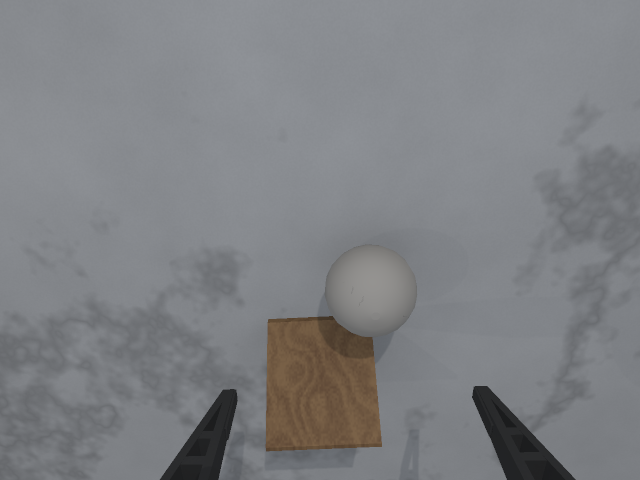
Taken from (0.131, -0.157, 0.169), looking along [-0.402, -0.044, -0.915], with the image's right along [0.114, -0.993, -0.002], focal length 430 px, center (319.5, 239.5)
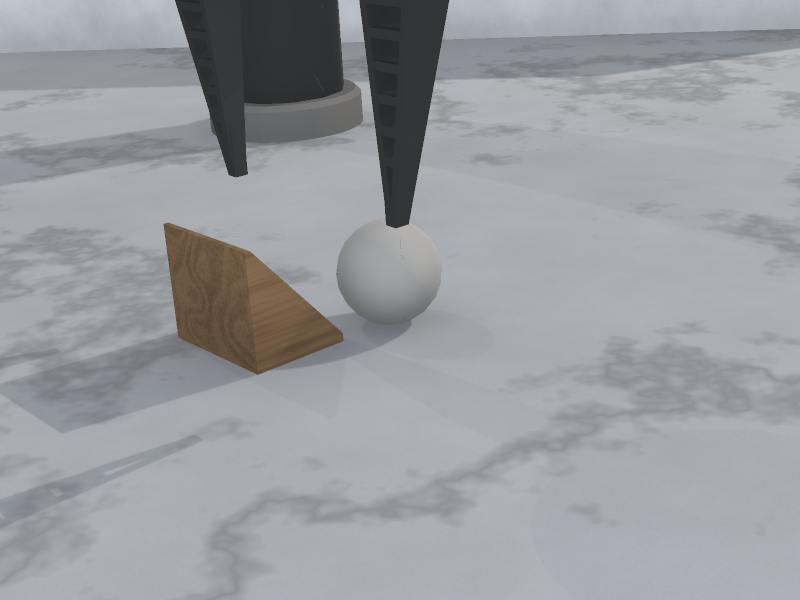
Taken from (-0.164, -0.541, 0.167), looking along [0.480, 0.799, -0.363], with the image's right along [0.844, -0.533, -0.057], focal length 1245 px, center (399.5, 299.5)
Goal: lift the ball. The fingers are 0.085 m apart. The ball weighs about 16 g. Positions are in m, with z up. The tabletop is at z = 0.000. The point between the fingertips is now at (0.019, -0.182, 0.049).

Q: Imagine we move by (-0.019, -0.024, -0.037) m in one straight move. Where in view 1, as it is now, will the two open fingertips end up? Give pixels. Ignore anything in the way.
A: (301, 372) and (486, 370)

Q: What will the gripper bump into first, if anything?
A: The wedge

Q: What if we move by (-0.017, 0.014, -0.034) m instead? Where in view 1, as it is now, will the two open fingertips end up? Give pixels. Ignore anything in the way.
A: (216, 366) and (406, 363)

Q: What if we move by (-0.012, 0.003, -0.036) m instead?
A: (244, 356) and (433, 353)

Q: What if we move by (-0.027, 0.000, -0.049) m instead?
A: (252, 364) and (426, 362)
